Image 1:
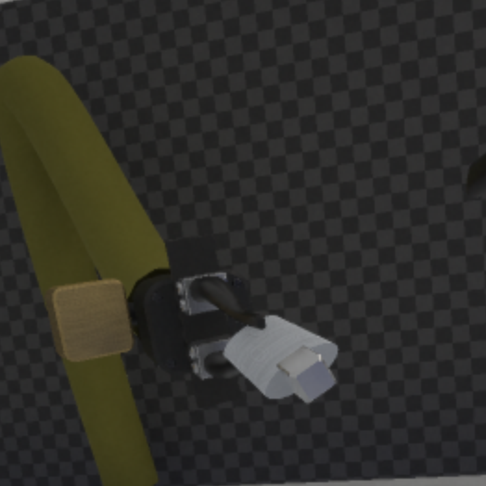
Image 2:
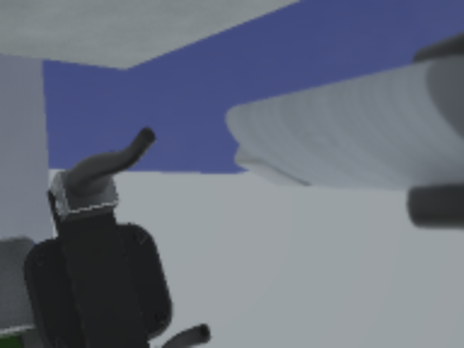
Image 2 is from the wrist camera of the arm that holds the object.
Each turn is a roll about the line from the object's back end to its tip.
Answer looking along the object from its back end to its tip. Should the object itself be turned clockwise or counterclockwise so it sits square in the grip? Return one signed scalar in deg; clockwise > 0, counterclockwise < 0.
-24

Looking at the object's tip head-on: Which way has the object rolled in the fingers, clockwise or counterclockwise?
counterclockwise

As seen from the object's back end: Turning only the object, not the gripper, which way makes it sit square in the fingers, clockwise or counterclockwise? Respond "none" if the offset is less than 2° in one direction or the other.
counterclockwise
